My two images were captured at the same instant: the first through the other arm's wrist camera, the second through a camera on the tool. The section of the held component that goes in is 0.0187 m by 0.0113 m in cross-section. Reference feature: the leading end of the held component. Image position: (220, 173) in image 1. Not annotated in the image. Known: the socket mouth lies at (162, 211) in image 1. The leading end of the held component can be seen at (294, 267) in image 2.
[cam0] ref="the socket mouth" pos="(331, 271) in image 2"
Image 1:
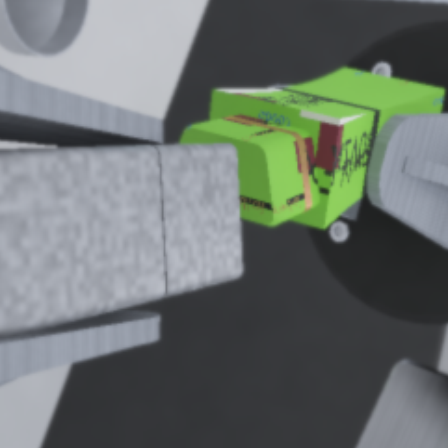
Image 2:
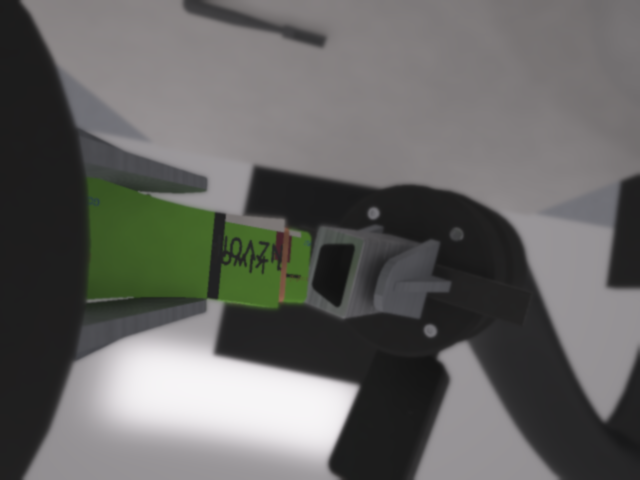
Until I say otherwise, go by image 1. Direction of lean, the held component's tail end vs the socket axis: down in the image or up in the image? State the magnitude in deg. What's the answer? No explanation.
8° up

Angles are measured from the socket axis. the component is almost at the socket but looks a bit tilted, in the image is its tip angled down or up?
its tip is angled down.

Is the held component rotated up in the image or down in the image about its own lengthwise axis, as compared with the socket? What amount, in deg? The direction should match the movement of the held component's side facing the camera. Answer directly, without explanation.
15° down

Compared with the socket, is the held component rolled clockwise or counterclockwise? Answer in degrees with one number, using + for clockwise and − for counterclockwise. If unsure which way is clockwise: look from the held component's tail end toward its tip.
-15

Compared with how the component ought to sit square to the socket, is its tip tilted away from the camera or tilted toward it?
Toward it

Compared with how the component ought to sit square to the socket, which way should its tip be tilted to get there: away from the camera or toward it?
Away from the camera

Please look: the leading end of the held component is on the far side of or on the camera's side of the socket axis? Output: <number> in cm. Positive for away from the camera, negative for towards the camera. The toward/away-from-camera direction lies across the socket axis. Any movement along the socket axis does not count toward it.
-0.03
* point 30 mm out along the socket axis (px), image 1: (285, 195)
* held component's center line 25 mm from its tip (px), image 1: (302, 147)
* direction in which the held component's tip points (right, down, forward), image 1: [-0.38, 0.22, -0.90]
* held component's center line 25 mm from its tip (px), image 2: (221, 258)
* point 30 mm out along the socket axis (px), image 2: (264, 271)
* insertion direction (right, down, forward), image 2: [0.55, 0.05, 0.83]
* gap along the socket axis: 1.29 cm
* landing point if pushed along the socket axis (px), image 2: (320, 267)
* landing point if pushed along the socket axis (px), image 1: (160, 178)

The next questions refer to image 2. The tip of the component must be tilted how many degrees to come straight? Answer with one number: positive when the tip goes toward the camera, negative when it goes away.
-6°

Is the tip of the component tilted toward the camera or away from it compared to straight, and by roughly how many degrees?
Toward the camera, 6°
